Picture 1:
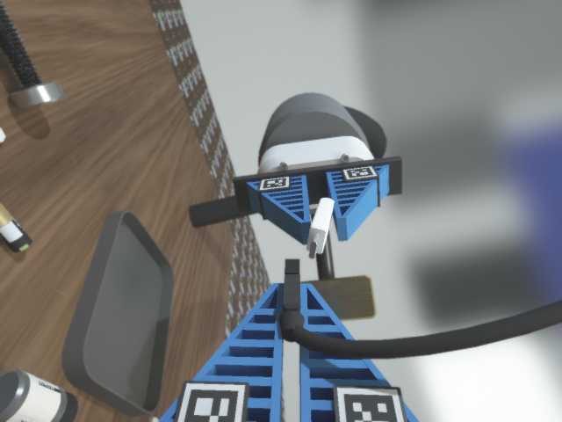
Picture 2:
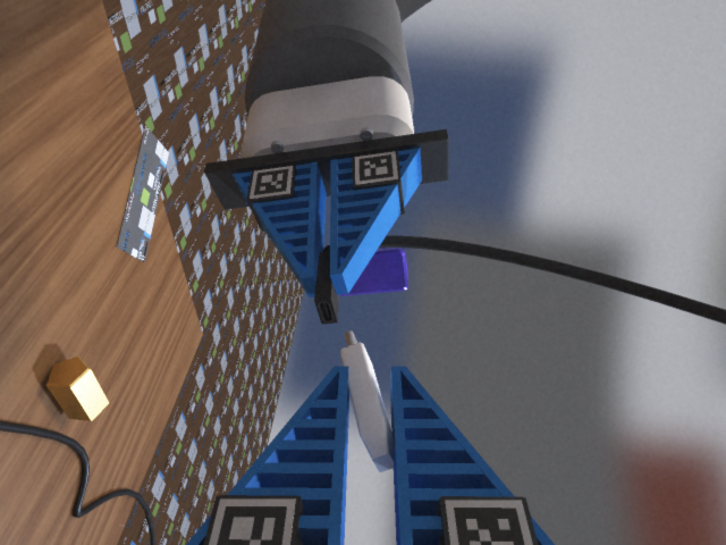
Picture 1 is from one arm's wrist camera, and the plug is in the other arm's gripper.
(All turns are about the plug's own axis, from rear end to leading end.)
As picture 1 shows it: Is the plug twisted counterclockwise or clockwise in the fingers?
clockwise
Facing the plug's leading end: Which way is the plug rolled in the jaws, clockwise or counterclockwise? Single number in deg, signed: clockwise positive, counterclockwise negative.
14.9
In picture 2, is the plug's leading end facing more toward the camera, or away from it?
away
